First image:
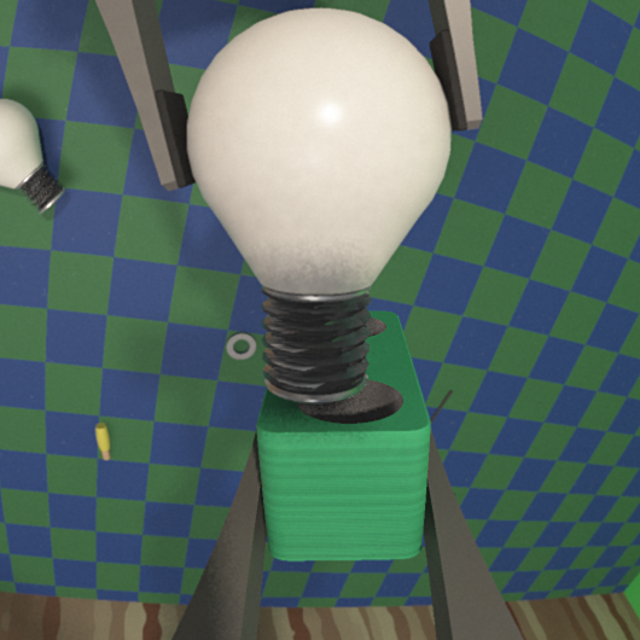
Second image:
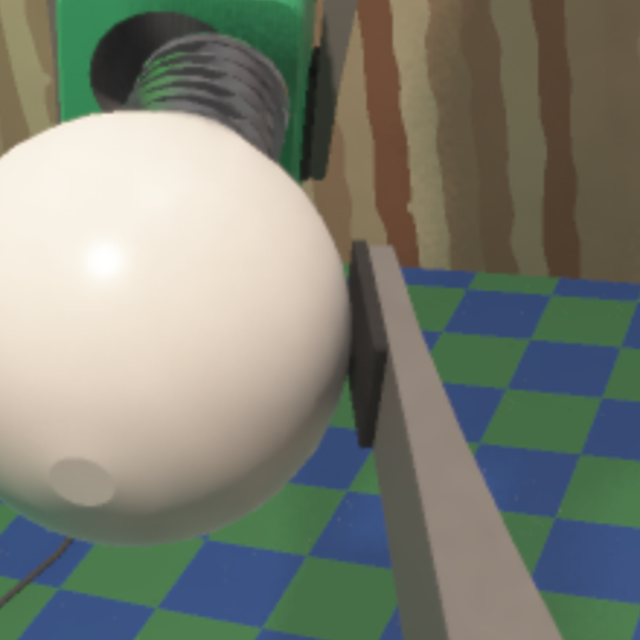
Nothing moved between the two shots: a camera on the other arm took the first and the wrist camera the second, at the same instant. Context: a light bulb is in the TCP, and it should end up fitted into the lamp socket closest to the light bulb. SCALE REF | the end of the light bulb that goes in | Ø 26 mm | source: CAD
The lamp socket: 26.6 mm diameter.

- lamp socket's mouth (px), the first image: (350, 399)
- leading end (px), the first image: (315, 382)
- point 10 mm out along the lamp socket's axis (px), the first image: (349, 361)
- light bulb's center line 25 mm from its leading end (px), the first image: (316, 283)
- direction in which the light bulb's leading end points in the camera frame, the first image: [-0.03, 0.87, 0.49]
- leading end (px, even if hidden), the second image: (213, 98)
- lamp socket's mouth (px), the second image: (167, 81)
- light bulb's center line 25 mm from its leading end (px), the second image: (184, 183)
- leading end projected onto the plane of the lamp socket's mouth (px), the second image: (217, 82)
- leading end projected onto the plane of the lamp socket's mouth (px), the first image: (316, 400)
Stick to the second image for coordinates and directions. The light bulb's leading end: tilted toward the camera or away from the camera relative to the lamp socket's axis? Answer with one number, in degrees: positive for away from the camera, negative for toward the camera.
0
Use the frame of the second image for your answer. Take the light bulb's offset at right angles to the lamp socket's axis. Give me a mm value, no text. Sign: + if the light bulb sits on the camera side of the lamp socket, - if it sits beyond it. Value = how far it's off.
2
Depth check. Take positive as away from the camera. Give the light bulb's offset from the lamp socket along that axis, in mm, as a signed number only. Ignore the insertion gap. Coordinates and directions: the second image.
-2
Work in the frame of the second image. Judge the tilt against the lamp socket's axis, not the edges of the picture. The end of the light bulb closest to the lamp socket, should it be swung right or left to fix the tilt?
It should be swung left.
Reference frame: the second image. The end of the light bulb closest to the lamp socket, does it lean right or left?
It leans right.
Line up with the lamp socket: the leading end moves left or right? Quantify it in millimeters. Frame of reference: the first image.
8 mm right
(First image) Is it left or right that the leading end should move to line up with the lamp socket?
right
